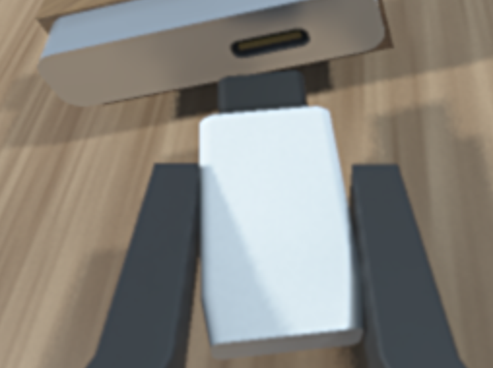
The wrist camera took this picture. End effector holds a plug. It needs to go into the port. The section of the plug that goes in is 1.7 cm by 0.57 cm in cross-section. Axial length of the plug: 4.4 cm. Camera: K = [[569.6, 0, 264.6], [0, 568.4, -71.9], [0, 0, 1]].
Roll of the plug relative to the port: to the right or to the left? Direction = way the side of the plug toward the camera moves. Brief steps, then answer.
Across its tip, its midline runs from [218, 84] to [303, 77]
Matched to the port, that would run from [220, 91] to [302, 70]
So it's rolled about 16° to the right
Answer: Right

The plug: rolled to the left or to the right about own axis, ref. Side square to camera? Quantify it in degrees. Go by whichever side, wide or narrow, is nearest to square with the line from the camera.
Right, 3°

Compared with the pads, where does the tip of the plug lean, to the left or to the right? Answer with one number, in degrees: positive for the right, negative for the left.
-6

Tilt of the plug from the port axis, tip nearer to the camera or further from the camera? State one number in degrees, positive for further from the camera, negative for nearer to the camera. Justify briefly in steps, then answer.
If it were straight, the plug would be seen about 52° from end-on
It's seen about 55° from end-on
Its tail end leans 55 - 52 = 3° further from the camera, so its tip points nearer to the camera
Answer: -3

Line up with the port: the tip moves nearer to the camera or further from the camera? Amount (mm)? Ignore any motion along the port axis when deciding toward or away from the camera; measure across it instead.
Nearer, 0.4 mm

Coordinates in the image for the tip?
[260, 81]

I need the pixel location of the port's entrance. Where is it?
[269, 43]

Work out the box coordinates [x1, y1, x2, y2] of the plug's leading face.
[217, 70, 303, 91]

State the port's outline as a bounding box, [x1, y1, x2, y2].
[229, 28, 309, 58]

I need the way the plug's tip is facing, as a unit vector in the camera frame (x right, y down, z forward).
[-0.09, -0.64, 0.77]

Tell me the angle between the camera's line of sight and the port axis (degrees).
49°

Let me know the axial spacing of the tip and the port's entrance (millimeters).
9.4 mm

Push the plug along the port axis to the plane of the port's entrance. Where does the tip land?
[260, 45]
